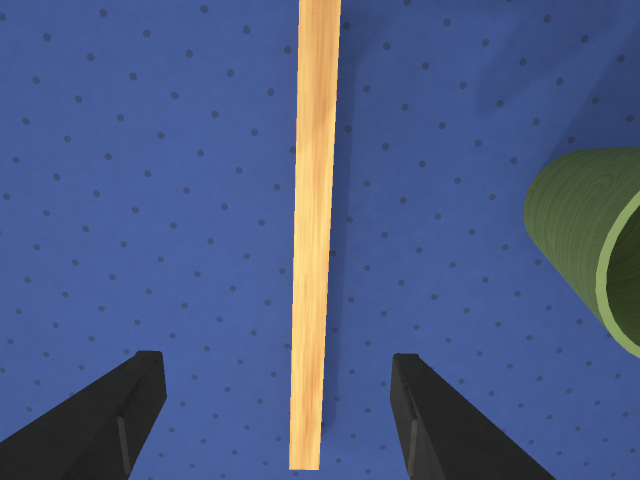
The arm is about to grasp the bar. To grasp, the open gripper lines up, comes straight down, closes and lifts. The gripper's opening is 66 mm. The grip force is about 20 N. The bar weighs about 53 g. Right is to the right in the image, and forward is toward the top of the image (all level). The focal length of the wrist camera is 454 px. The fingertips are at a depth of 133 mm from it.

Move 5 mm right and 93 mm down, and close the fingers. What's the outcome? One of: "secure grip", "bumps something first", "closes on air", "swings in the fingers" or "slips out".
secure grip

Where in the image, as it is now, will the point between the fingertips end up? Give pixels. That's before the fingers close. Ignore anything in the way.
(304, 262)
